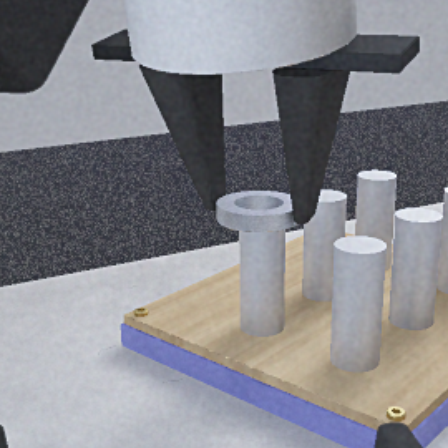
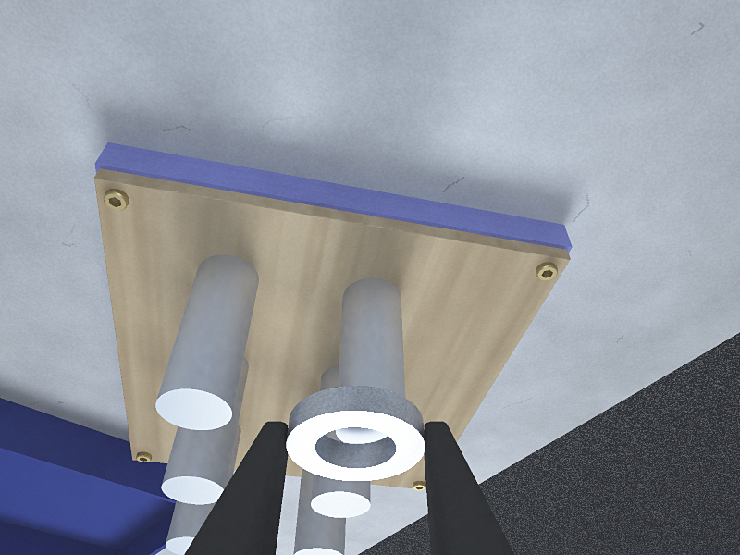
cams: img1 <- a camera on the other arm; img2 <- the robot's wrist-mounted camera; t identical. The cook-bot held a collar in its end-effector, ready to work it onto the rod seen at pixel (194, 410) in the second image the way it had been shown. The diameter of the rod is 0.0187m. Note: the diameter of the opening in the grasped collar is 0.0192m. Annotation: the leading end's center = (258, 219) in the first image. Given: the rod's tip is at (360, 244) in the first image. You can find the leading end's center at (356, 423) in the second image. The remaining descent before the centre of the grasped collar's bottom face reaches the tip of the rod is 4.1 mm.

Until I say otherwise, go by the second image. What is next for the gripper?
Move the collar 40 mm left and 9 mm away from the camera. Then slide it straight on.
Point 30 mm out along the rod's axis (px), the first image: (364, 164)
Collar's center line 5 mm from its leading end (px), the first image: (258, 206)
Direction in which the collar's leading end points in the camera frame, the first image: [0.02, 0.94, 0.33]
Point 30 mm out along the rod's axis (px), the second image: (163, 532)
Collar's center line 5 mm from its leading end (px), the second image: (355, 442)
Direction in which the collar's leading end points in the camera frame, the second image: [0.00, -0.70, 0.72]
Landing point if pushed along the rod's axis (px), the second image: (356, 408)
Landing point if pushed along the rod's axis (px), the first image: (258, 229)
